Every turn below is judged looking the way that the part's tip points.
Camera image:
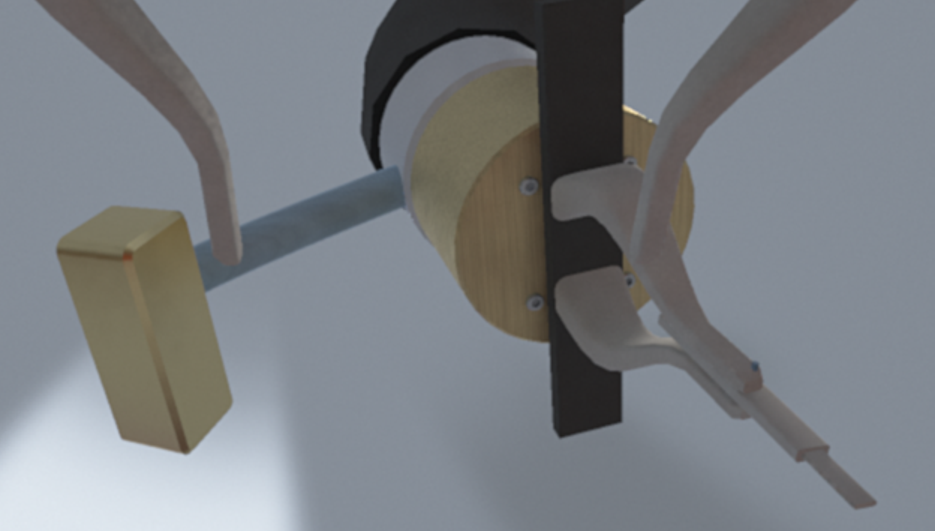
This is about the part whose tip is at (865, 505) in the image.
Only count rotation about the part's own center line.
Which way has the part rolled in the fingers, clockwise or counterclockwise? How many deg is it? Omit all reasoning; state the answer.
Counterclockwise, 5.7 degrees
